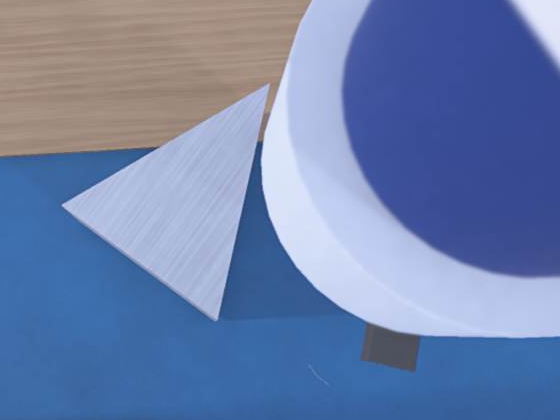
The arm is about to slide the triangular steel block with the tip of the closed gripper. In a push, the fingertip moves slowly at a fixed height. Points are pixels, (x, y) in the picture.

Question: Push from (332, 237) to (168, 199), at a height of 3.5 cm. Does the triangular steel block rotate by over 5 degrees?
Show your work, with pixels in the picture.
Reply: In the picture, it goes mostly left.
The center of mass is at (184, 208). Projected to the push's height, it's at (183, 202).
The push's line passes through the center of mass.
Pushing left, through the center of mass, slides it with almost no turn.
Answer: No.
